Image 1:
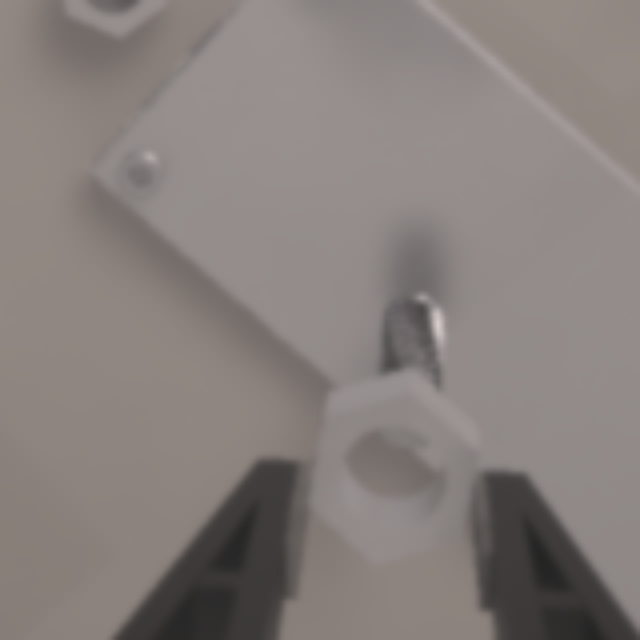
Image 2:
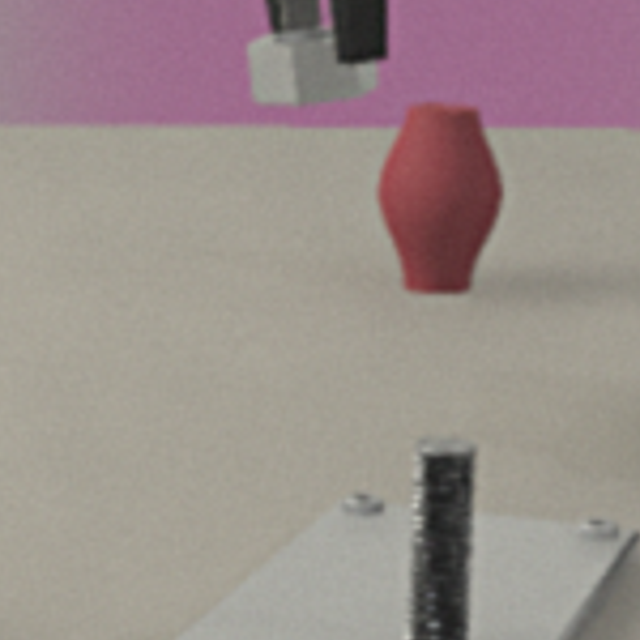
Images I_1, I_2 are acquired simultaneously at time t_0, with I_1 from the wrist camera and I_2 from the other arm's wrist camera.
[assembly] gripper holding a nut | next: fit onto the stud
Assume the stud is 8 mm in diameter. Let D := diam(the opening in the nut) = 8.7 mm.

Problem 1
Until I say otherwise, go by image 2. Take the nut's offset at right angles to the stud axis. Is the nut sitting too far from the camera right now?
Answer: No
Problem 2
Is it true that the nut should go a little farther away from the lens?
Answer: Yes
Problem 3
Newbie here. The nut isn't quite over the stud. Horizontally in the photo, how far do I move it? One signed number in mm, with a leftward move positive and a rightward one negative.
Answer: -16.6 mm
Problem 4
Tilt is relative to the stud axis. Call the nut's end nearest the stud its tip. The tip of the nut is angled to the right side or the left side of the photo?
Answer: It is angled to the right side.
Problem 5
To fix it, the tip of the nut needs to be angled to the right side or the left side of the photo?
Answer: It needs to be angled to the left side.
